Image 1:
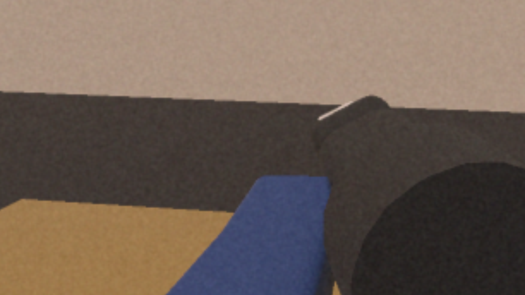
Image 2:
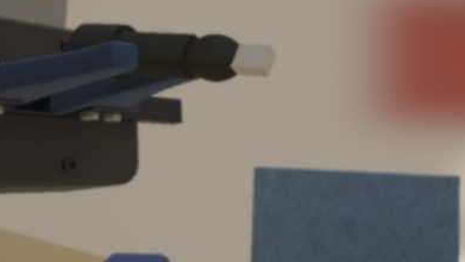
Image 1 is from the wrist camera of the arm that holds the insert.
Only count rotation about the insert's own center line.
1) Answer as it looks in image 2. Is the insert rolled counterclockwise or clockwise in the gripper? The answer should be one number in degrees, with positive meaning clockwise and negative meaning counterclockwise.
26.7
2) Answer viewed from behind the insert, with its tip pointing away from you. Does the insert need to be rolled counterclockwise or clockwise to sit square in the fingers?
clockwise
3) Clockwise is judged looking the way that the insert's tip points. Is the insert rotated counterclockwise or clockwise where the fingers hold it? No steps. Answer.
counterclockwise
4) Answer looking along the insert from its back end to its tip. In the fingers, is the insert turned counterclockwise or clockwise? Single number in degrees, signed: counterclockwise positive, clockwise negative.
26.7
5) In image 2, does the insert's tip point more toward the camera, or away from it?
toward
